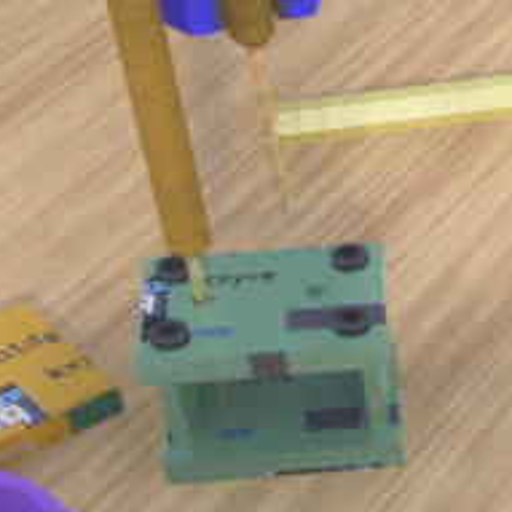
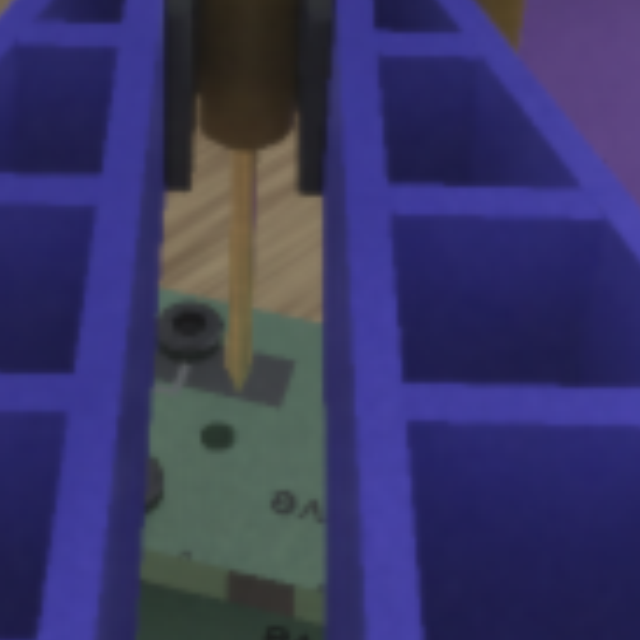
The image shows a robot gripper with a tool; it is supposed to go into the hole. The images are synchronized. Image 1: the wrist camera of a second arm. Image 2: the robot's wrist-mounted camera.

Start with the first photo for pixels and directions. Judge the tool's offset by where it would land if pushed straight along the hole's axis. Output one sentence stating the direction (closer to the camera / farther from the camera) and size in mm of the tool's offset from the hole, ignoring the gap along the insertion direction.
The tool is 4.3 mm farther from the camera.
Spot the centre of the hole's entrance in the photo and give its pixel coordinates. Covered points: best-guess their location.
(314,291)
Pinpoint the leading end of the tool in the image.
(285,215)
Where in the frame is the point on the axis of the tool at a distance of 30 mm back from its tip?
(253,39)
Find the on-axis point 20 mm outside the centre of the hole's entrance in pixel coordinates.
(295,183)
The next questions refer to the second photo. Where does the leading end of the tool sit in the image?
(238,390)
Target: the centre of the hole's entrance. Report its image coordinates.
(218,436)
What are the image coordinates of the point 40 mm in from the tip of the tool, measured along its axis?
(248,28)
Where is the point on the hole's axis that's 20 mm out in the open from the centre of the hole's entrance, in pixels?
(221,285)
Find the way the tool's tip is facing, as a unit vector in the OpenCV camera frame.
[-0.04, 0.78, 0.62]
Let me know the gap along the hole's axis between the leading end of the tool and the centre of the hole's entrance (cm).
1.20 cm
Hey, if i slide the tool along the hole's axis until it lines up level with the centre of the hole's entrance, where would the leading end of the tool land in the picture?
(235,478)
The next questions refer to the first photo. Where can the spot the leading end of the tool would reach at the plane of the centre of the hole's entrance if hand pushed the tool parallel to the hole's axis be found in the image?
(297,278)
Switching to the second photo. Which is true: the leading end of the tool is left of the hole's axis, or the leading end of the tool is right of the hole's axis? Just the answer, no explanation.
right
